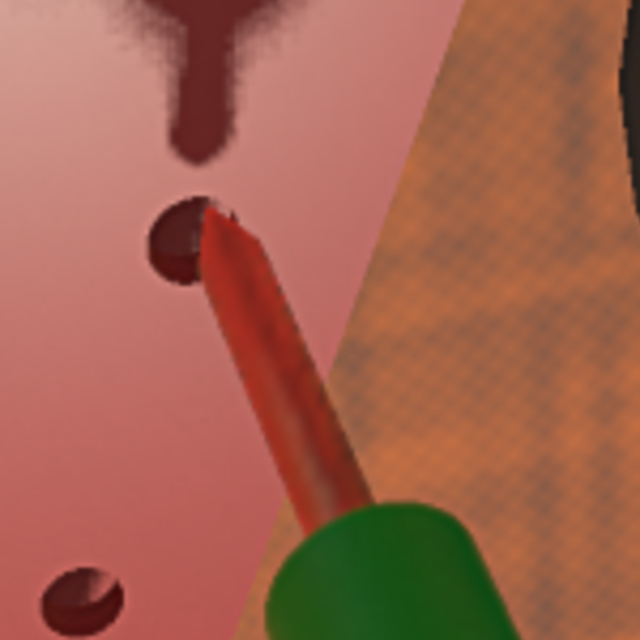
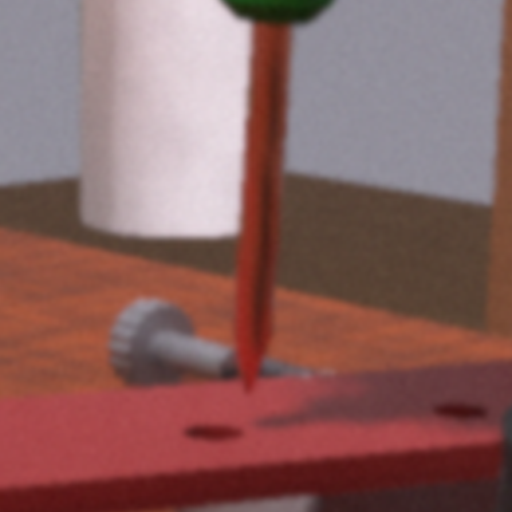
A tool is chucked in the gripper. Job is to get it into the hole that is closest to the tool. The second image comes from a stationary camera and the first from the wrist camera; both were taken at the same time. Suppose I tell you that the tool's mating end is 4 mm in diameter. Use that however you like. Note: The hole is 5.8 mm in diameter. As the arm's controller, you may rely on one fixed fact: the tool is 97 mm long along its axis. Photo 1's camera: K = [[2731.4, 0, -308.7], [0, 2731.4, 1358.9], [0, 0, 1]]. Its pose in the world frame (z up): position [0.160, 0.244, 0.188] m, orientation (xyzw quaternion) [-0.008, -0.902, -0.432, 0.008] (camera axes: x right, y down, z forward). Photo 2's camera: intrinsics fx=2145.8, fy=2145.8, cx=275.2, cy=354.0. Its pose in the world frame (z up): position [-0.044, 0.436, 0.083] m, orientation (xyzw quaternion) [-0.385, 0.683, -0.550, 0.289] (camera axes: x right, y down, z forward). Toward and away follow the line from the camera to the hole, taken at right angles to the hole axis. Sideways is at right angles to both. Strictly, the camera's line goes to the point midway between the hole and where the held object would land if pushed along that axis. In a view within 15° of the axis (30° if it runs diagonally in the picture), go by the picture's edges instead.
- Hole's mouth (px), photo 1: (193, 241)
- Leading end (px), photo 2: (248, 393)
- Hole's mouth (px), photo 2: (213, 432)
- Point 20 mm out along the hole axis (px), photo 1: (241, 423)
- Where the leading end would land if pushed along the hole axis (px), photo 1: (201, 181)
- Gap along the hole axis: 0.0035 m
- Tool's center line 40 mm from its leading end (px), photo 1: (381, 617)
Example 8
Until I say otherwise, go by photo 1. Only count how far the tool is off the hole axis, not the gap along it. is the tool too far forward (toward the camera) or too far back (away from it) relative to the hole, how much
too far forward, 3.6 mm
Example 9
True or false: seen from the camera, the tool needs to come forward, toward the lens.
False
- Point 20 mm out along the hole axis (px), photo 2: (218, 227)
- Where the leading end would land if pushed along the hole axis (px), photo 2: (247, 427)
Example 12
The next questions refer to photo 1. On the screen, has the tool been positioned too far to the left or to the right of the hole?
It has been positioned too far to the right.
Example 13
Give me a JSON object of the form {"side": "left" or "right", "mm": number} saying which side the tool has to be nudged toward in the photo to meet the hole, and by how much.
{"side": "left", "mm": 1.4}
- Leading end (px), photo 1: (209, 210)
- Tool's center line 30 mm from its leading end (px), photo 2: (268, 86)
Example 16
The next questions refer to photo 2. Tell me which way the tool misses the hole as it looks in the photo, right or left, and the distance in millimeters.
Right, 3.3 millimeters
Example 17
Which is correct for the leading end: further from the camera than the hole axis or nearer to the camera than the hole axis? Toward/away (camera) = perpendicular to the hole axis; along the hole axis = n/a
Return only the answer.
Further
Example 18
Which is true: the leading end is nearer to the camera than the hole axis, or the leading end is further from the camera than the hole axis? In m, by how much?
Further, 0.0021 m
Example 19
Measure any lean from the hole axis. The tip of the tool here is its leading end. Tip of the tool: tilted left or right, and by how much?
Left by 2.1°
